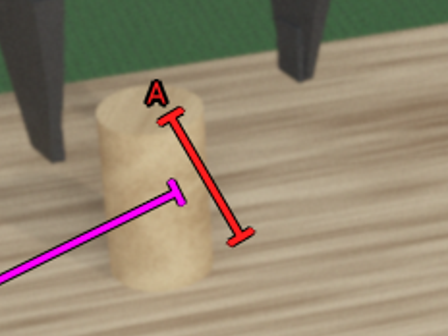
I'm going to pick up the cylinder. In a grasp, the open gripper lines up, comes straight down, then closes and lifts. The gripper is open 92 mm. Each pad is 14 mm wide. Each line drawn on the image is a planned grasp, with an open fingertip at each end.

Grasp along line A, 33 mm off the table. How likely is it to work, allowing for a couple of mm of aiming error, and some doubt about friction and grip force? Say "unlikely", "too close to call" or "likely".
likely
